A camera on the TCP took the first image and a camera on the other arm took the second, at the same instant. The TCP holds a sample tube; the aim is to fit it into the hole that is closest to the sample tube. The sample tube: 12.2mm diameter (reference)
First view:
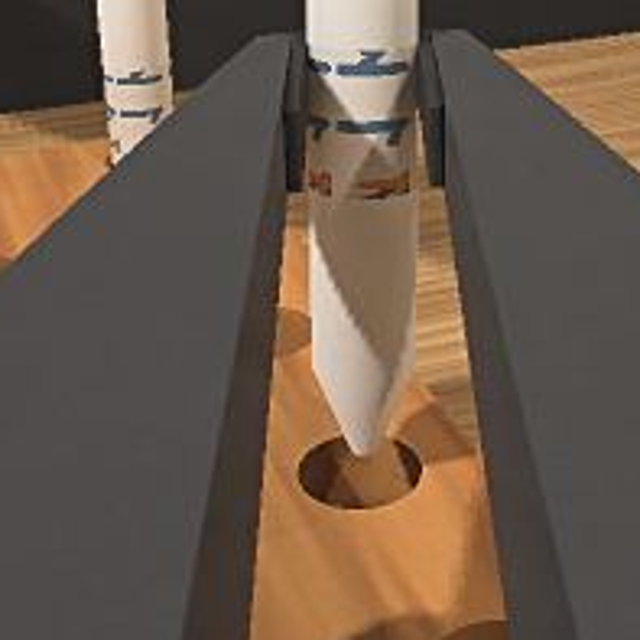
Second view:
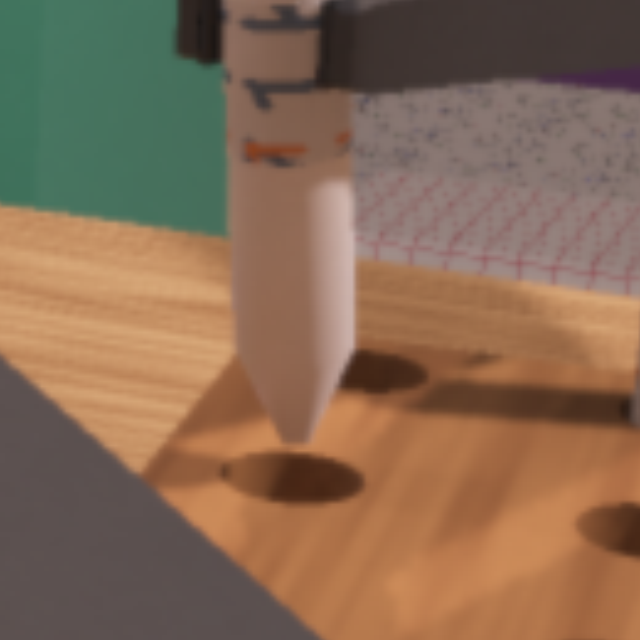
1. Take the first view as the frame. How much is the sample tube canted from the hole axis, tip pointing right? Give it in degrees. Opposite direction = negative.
-1

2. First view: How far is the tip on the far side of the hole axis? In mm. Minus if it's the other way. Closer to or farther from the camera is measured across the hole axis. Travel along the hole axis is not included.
-1

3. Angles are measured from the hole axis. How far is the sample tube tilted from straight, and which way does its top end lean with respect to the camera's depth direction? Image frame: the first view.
7 degrees, top end away from the camera

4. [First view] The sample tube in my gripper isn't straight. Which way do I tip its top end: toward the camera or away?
Toward the camera.
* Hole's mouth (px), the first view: (359,470)
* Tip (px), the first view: (364,449)
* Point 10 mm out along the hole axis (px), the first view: (357,398)
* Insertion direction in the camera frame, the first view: [0.02, 0.94, 0.34]
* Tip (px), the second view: (295,440)
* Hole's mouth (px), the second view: (292,477)
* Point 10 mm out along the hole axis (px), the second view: (299,387)
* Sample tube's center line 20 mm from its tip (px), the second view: (292,262)
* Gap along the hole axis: 4 mm
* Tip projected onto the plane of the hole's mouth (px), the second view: (293,472)
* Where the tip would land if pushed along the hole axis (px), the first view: (365,475)
